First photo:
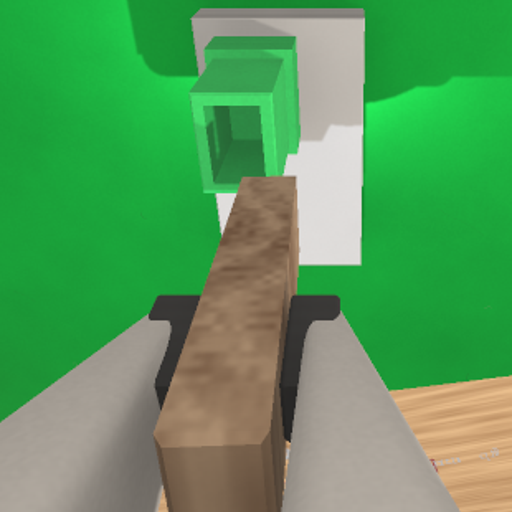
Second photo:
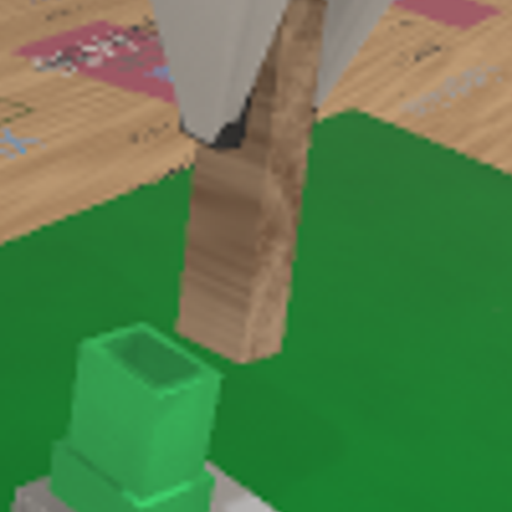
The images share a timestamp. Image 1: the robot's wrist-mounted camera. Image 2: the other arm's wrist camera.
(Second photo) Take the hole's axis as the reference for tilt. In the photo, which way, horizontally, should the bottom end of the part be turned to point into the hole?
Left
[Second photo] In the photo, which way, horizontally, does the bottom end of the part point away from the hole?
Right
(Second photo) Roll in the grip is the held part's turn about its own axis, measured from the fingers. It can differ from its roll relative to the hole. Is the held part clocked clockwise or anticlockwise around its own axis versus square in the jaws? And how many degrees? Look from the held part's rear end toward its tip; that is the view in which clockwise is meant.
0°
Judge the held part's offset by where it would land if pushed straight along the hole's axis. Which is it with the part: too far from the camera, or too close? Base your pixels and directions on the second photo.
Too close to the camera, 2.3 mm.
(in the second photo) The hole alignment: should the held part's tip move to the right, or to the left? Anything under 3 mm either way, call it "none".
Left
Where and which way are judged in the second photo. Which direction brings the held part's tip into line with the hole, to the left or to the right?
Left
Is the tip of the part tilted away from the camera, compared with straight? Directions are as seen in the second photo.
No
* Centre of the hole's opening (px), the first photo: (235, 146)
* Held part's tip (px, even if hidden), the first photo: (272, 213)
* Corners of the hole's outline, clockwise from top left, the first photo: (202, 106), (259, 106), (266, 183), (213, 183)
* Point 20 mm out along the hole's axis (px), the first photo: (216, 194)
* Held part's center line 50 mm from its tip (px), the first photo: (242, 376)
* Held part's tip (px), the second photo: (227, 345)
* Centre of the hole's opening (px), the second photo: (151, 356)
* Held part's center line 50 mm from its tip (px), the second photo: (258, 87)
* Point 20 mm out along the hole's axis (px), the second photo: (166, 264)
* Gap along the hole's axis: 6.7 mm
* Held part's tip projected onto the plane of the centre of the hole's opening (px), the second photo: (221, 375)
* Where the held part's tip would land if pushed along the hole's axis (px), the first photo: (275, 197)
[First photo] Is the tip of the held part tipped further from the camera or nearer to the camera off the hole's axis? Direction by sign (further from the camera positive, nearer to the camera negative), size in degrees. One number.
+7
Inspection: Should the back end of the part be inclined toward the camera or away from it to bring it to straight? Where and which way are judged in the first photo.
The back end should be inclined 7° away from the camera.
